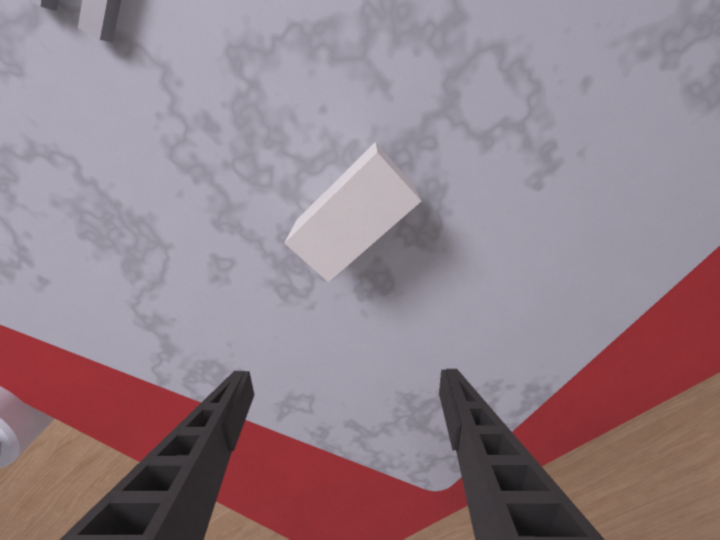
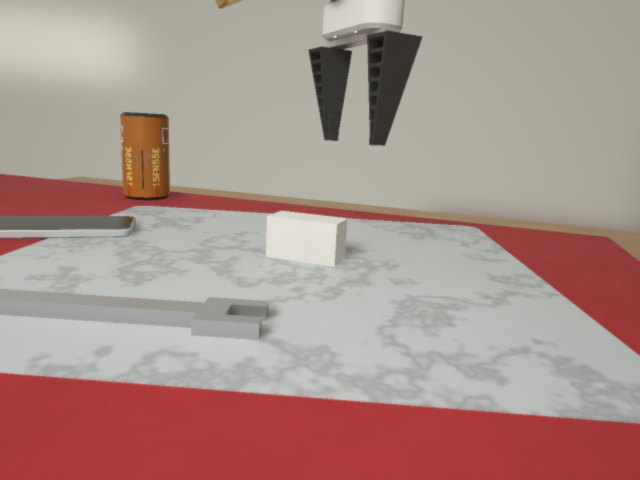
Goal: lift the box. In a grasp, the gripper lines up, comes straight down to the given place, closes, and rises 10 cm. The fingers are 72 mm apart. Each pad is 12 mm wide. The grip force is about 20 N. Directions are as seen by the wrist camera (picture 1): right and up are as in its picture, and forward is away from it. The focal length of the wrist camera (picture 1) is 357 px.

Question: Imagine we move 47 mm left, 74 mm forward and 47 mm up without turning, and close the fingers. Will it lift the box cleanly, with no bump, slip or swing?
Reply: No.

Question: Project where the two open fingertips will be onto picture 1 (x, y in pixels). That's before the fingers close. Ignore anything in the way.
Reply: [210, 264] and [331, 262]

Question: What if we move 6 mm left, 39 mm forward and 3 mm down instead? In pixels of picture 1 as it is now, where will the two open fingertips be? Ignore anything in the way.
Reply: [264, 363] and [409, 362]

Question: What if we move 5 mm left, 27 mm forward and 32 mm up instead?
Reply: [258, 294] and [414, 292]

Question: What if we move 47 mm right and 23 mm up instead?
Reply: [373, 322] and [562, 319]

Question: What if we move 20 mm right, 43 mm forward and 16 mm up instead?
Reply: [317, 323] and [460, 321]
